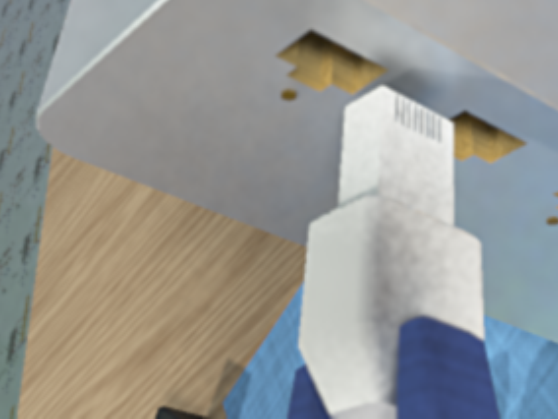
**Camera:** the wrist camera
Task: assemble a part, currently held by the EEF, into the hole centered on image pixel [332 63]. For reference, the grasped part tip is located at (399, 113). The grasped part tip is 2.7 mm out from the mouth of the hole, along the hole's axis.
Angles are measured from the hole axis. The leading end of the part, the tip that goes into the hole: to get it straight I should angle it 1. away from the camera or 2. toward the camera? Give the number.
1
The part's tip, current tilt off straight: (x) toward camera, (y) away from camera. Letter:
x
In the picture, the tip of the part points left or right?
right
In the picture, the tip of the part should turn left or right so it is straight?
left
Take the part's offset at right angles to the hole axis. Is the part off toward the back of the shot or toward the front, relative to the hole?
Toward the back
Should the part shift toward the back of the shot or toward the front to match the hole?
Toward the front
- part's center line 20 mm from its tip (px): (395, 275)
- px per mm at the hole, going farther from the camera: 5.0
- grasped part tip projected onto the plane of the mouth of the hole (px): (399, 94)
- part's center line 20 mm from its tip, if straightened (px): (401, 272)
